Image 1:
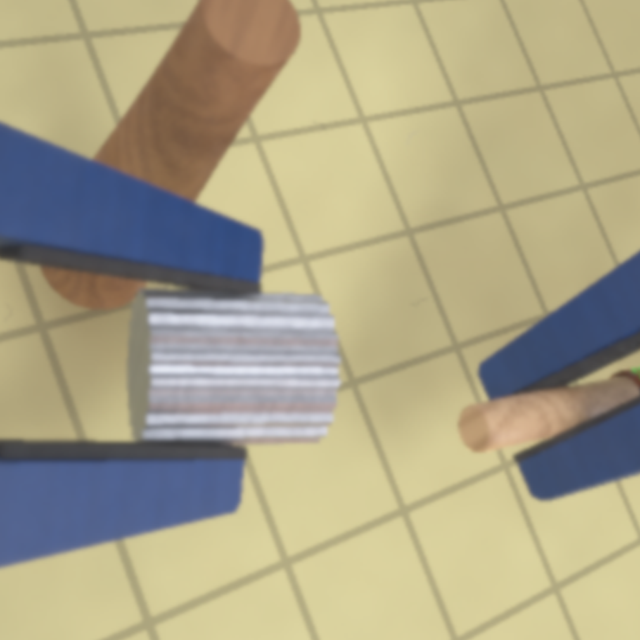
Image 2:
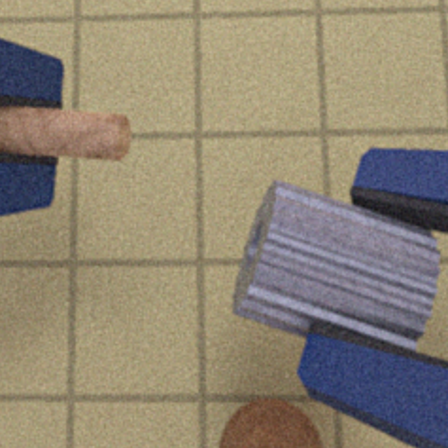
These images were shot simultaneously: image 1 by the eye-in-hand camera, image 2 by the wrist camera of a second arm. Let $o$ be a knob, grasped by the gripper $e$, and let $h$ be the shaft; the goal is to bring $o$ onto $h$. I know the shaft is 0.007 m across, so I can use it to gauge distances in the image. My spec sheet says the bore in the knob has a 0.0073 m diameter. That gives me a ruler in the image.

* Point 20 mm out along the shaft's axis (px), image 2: (259, 147)
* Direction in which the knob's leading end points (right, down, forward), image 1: [0.93, 0.02, 0.38]
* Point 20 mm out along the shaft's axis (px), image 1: (368, 451)
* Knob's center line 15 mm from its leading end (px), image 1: (204, 367)
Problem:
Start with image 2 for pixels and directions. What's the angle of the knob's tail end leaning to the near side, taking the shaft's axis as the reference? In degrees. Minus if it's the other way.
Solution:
-17
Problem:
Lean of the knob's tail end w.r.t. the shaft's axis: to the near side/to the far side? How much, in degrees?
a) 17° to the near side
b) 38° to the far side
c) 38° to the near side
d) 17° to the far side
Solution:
d
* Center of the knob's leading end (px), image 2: (253, 245)
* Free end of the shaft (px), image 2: (124, 137)
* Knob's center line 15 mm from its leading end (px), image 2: (352, 279)
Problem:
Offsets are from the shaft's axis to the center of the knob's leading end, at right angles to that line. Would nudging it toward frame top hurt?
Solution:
No
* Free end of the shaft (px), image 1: (473, 429)
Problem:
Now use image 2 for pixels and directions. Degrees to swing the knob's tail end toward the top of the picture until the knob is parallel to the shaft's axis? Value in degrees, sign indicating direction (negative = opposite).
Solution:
13
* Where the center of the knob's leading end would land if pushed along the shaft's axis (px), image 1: (415, 355)
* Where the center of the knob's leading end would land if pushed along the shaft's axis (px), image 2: (127, 232)
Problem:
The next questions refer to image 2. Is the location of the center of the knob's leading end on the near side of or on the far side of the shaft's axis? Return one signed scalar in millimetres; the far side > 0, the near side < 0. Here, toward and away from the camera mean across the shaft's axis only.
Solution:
5.6
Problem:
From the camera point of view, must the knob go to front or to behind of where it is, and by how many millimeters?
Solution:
To front, 5.6 mm
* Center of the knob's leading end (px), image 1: (314, 368)
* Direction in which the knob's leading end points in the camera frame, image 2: [-0.95, -0.32, 0.02]
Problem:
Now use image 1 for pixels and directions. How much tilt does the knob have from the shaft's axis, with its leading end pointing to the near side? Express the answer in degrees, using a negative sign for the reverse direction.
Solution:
20
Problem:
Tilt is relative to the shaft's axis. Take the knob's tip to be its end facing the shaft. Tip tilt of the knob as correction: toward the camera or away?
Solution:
As correction, the tip should be tilted 20° away from the camera.
